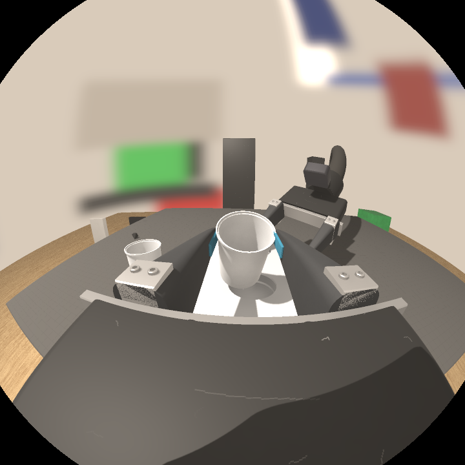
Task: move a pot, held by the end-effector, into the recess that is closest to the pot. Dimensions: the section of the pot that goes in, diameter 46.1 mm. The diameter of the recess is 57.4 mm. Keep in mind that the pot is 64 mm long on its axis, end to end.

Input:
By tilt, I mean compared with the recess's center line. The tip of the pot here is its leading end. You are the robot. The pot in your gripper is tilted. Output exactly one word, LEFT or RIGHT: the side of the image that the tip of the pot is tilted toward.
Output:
LEFT
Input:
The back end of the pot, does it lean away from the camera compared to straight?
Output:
No
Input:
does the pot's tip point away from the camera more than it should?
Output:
yes
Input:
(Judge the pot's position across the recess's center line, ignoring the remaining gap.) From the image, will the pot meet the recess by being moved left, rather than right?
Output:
No
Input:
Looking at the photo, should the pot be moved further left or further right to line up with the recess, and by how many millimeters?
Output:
Further right, 15 mm
